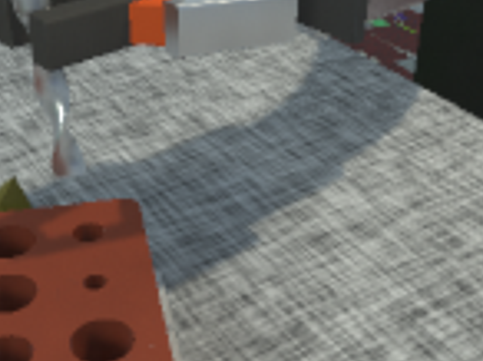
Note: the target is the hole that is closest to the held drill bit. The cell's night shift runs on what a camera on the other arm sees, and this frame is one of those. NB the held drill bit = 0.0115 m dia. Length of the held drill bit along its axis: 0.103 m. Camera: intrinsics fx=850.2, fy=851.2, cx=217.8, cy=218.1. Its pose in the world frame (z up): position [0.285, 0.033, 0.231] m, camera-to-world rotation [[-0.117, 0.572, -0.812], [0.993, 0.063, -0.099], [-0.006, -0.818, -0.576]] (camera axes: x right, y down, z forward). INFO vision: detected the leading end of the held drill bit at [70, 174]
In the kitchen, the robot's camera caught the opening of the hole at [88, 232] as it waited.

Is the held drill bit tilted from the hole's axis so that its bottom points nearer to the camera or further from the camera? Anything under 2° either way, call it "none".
Nearer
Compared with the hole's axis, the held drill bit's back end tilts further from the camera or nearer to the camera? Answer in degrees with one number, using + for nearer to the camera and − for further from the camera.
-9
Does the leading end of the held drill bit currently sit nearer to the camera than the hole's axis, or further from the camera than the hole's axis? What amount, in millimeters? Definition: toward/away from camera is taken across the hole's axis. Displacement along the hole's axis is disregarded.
Nearer, 2.5 mm
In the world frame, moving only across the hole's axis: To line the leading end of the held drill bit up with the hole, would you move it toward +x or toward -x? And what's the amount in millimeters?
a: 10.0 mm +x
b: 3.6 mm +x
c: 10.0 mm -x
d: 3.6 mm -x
d
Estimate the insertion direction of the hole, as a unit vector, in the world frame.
[0.00, 0.00, -1.00]
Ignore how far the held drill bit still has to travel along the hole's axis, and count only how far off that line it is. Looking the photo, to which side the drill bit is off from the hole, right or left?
Left
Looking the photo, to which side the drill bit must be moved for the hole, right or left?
Right
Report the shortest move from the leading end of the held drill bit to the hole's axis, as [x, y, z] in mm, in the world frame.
[-3.6, 3.0, 0.0]
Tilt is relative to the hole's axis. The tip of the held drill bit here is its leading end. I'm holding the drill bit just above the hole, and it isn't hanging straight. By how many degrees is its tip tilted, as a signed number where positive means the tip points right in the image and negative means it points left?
5°
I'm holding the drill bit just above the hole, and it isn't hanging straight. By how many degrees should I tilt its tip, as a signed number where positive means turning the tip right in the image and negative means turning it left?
-5°
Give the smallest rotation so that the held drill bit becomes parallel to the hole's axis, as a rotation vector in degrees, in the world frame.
[-8, 7, 0]
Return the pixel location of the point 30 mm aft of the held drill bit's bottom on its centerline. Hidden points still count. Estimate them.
[51, 91]
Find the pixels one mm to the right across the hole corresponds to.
2.8
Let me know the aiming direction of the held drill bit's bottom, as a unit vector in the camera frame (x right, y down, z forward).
[0.12, 0.88, 0.46]
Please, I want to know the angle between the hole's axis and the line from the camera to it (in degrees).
54°
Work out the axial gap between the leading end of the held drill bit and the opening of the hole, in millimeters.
26.9 mm
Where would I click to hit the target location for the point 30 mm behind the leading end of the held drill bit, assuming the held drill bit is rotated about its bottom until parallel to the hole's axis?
[60, 95]
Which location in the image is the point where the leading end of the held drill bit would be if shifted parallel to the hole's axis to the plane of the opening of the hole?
[78, 237]
